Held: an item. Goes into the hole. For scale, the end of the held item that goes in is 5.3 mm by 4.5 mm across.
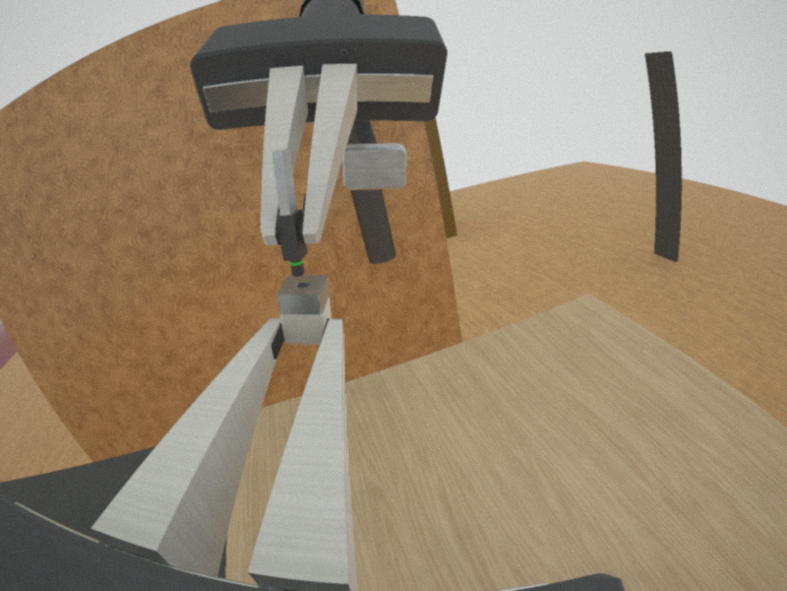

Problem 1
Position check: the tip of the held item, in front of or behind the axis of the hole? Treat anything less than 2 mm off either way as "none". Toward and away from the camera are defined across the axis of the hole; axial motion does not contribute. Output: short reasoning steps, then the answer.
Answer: Tip at (298, 274), hole at (303, 284)
Gap along the axis ≈ 4.8 mm
Pushed straight in, it lands at (299, 285)
Its miss has a component of 0.1 px toward the viewer
Scale that way ≈ 1.03 px/mm
Offset = 0.1 / 1.03 = 0.1 mm
Answer: none

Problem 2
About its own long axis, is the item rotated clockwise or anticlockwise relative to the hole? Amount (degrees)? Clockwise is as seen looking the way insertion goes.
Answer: Can't tell exactly from this view: probably between 30° clockwise and 6° anticlockwise. A closer look or another angle would help.
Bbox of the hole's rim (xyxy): [296, 281, 310, 287]
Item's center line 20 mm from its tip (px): (291, 226)
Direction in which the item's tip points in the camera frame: [0.05, 0.89, 0.46]
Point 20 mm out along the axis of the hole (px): (298, 237)
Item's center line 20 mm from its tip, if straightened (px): (293, 226)
